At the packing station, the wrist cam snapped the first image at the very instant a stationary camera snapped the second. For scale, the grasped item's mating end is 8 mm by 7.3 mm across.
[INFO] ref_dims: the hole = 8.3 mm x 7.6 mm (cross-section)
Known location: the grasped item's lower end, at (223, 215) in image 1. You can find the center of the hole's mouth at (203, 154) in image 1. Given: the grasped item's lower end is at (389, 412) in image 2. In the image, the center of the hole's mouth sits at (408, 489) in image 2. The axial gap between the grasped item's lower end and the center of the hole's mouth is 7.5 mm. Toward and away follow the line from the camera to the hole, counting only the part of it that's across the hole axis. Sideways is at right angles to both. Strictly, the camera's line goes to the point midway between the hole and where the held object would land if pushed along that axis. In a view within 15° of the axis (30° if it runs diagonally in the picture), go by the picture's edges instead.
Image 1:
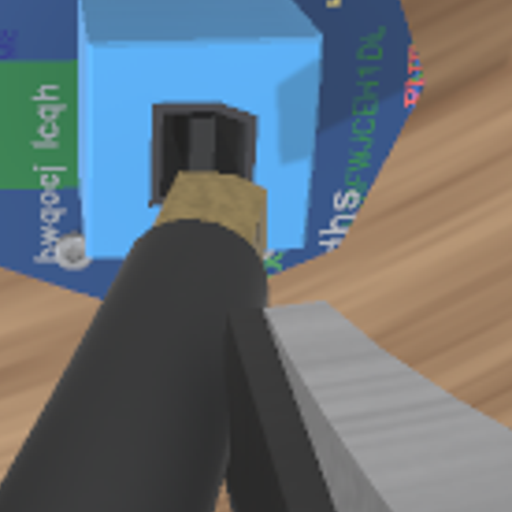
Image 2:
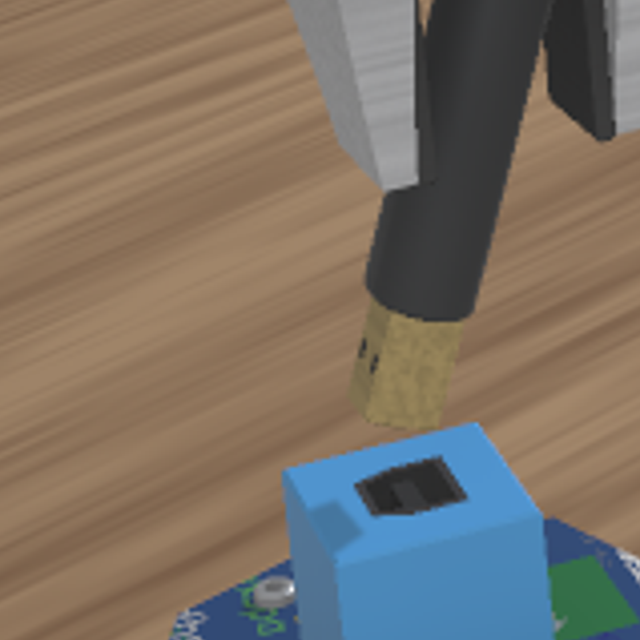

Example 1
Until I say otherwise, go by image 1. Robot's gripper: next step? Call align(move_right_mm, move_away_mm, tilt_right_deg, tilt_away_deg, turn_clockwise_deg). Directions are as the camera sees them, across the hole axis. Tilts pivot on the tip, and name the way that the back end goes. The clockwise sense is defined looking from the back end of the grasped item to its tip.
align(0.2, -2.3, 18, 8, 3)
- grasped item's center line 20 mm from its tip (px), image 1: (173, 349)
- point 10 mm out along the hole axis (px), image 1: (223, 206)
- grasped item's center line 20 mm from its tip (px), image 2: (436, 223)
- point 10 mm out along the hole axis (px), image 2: (398, 397)
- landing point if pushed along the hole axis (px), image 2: (397, 481)
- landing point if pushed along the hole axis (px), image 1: (209, 176)
